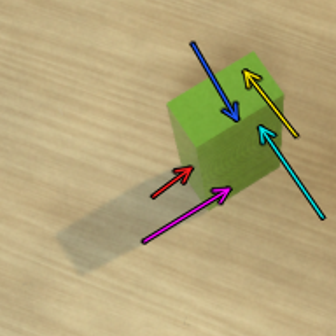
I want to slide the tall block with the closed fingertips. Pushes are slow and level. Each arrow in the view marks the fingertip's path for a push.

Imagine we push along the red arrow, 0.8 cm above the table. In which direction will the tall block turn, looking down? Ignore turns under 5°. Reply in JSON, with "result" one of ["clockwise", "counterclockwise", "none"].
{"result": "clockwise"}
